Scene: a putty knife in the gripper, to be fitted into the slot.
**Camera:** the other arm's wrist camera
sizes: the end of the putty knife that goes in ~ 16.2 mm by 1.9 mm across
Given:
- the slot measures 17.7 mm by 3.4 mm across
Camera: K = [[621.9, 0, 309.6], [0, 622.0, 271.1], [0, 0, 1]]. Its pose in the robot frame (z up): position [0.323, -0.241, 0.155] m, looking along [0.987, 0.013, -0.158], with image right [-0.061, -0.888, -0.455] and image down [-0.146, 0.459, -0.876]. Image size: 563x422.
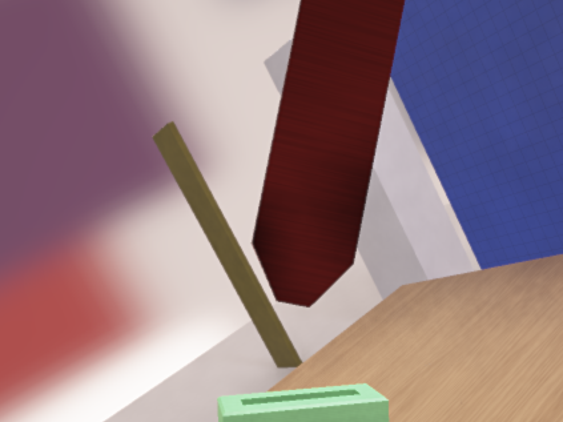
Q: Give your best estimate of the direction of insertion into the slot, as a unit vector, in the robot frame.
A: [-0.09, 0.43, -0.90]

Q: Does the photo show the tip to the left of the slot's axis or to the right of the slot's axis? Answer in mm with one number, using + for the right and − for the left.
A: -0.8

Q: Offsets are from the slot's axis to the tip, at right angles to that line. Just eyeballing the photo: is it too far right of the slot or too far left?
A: It's too far left.

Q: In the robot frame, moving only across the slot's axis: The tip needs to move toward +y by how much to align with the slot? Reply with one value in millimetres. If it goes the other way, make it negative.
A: -0.7

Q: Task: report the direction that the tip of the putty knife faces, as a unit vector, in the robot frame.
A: [-0.17, 0.62, -0.77]

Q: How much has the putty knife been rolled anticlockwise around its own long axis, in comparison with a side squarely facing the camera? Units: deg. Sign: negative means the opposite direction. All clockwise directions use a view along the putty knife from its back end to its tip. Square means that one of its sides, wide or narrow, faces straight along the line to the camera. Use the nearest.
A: 9

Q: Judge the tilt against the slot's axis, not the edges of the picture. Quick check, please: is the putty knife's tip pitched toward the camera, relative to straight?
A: Yes

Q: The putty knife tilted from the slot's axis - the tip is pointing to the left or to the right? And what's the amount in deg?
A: 13 degrees left

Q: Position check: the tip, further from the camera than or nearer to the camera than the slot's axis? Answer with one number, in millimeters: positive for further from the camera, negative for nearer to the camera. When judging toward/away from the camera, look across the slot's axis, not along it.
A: 4.4

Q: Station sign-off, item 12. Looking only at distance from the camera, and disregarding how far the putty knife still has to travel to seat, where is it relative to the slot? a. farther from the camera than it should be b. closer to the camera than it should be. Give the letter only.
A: a

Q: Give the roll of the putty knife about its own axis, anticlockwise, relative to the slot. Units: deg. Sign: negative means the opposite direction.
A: -3

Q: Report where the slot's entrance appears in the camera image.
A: [300, 396]

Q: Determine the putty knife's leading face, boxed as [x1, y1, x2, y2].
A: [275, 301, 309, 307]

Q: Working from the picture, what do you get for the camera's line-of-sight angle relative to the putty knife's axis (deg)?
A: 89

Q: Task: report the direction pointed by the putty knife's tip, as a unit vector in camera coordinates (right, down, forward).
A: [-0.19, 0.98, -0.04]

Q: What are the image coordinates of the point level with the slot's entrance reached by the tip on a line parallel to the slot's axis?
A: [295, 389]
